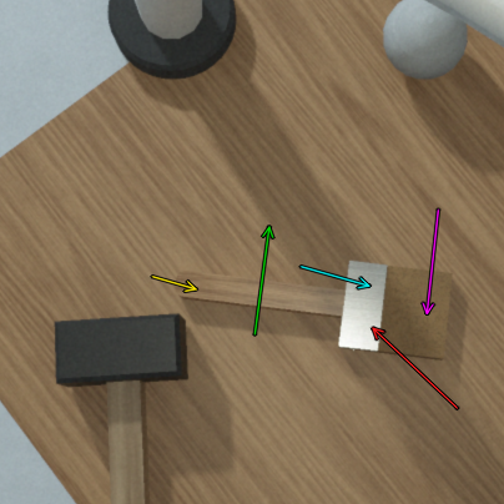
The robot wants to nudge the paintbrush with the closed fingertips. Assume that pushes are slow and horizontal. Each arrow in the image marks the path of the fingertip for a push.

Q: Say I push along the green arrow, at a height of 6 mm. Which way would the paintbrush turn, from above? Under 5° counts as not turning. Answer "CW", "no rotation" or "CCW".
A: CW
